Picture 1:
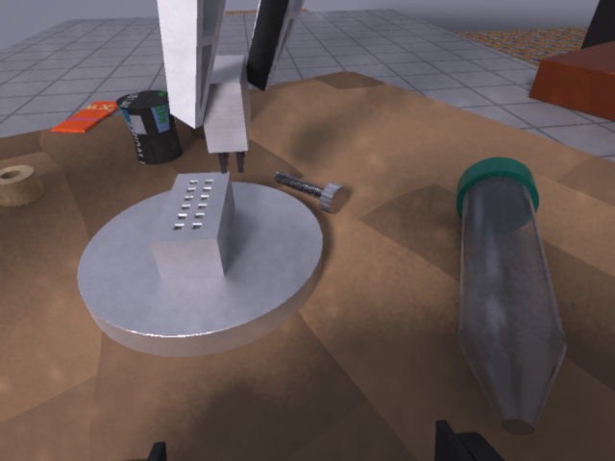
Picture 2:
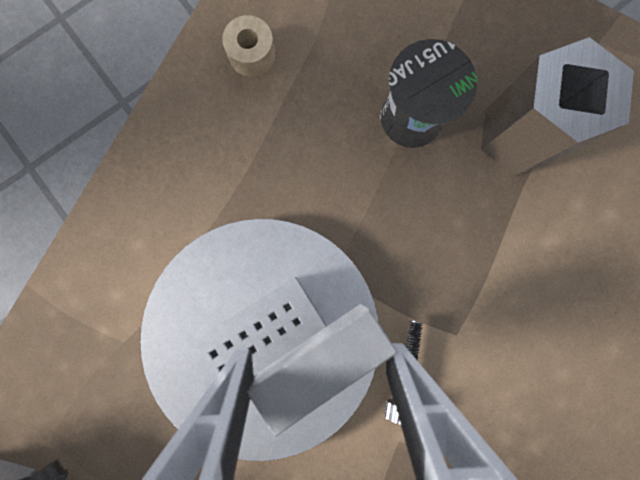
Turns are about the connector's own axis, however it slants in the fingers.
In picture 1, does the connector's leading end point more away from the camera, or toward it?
Away
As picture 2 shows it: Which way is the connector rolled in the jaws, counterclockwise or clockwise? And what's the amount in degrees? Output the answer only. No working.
31° counterclockwise
